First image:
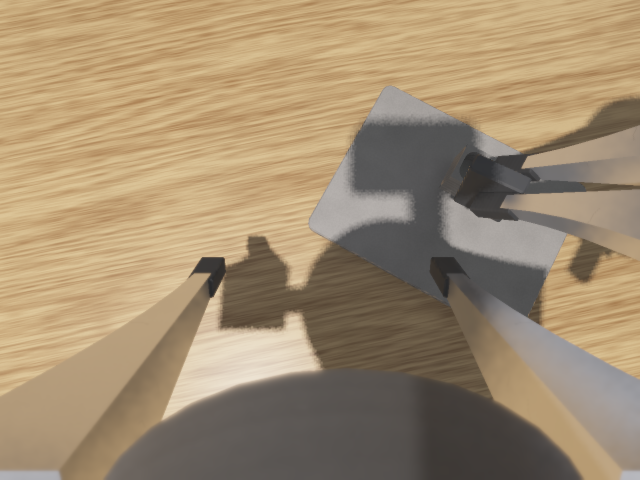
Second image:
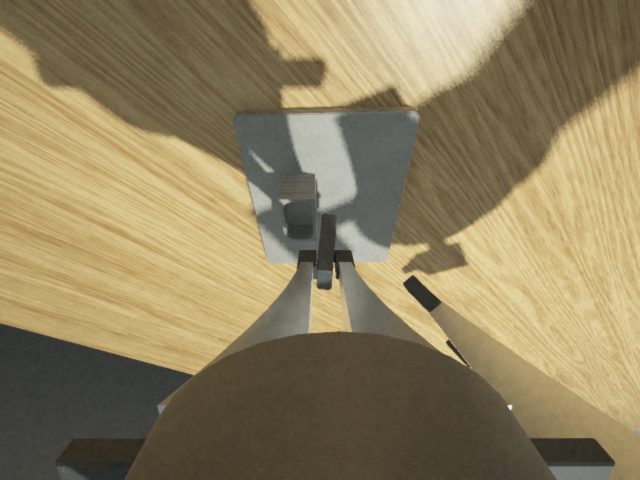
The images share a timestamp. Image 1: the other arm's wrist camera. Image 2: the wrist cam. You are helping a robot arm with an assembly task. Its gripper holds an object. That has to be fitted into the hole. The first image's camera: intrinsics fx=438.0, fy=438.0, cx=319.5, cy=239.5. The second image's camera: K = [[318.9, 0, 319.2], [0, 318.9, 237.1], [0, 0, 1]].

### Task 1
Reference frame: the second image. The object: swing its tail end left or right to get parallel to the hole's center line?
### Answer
Right
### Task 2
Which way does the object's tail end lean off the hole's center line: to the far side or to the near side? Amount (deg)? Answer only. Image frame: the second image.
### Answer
10° to the far side
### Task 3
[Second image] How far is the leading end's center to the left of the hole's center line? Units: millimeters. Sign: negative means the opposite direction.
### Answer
-17.4
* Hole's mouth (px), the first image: (491, 176)
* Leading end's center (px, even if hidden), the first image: (479, 205)
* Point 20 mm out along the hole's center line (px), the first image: (509, 163)
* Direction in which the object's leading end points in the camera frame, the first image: [0.09, 0.31, 0.95]
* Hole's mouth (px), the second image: (299, 221)
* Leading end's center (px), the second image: (329, 225)
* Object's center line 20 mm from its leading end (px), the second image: (326, 256)
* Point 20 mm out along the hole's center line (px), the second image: (297, 249)
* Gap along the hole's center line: 3.5 mm
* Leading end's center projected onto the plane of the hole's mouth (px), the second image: (329, 221)
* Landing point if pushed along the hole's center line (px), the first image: (476, 206)
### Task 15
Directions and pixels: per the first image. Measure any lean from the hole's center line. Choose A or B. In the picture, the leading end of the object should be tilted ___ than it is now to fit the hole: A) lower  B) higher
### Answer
B
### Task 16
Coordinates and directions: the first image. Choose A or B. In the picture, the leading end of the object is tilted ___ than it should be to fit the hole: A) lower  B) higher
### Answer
A
